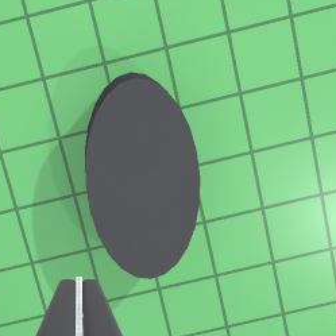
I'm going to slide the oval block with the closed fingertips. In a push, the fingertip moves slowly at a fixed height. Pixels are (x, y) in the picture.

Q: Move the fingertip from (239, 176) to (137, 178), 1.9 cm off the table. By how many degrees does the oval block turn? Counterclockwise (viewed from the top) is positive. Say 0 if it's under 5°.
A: 0
